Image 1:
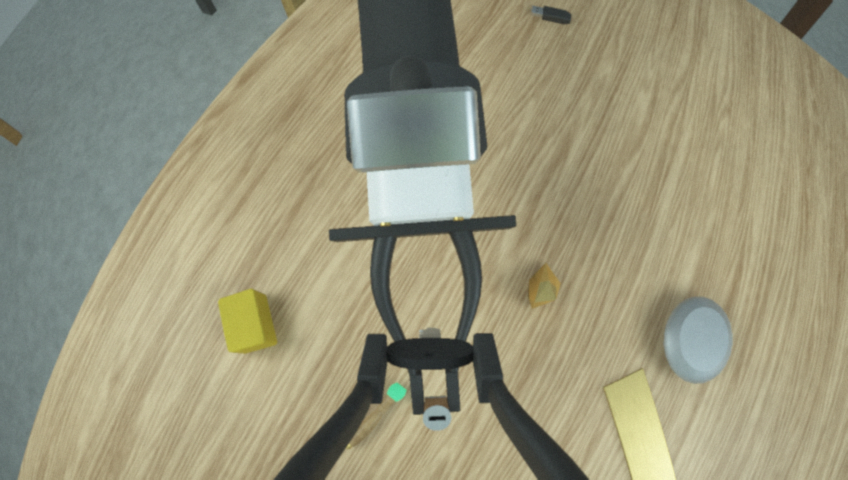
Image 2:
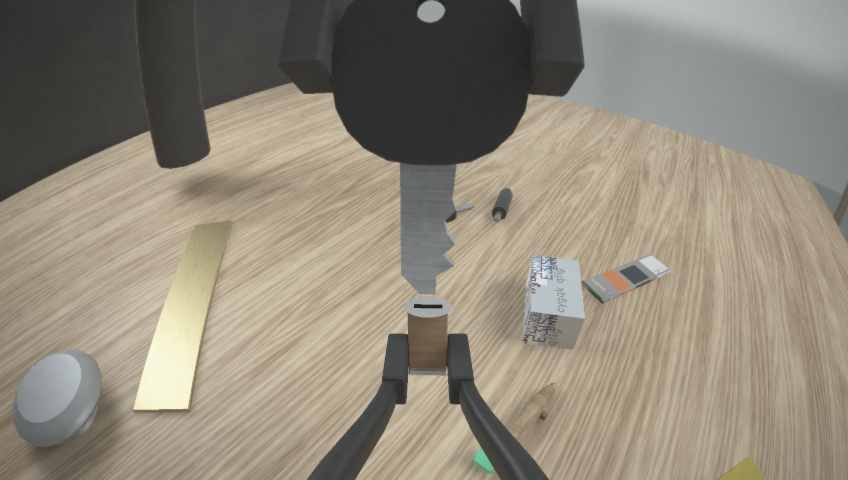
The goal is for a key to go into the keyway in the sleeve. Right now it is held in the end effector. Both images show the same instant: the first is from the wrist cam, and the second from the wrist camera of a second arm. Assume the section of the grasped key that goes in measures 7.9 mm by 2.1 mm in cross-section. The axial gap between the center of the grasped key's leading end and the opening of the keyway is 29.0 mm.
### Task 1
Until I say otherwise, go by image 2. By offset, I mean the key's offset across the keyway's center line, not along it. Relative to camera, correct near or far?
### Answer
Far

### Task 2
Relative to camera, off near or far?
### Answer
Near

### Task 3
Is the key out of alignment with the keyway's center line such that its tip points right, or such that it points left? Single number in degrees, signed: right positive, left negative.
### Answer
0

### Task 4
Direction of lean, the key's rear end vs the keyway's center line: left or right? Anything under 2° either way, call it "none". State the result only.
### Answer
none

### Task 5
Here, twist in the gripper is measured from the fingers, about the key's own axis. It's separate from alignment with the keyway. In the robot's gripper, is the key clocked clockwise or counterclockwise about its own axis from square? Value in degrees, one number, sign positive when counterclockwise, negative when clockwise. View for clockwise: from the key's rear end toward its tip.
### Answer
0

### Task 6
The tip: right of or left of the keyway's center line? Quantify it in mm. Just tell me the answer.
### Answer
0 mm

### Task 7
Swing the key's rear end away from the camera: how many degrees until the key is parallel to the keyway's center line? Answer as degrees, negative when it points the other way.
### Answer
0

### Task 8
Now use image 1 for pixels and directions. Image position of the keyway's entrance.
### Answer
(437, 418)

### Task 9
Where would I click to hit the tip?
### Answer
(429, 330)

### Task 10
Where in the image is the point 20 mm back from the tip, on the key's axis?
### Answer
(430, 342)

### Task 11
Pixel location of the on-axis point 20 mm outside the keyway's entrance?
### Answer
(438, 436)

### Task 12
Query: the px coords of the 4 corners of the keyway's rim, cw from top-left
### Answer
(428, 416), (445, 415), (445, 420), (428, 421)

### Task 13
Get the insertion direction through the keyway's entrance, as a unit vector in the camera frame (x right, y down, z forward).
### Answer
[-0.01, 0.03, 1.00]

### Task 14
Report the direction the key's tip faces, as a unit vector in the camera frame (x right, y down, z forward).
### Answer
[0.00, 0.03, 1.00]

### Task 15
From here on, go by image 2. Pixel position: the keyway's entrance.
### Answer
(428, 306)

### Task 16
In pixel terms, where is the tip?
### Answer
(428, 291)

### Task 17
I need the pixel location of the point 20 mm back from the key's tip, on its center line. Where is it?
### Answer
(429, 159)

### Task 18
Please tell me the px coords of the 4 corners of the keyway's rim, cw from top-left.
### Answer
(414, 304), (442, 304), (442, 308), (413, 308)

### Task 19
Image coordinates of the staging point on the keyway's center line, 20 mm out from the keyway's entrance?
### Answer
(428, 242)

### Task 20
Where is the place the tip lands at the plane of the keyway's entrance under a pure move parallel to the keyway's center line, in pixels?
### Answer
(427, 429)

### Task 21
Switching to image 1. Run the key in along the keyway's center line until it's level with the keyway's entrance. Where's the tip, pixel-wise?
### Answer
(429, 316)
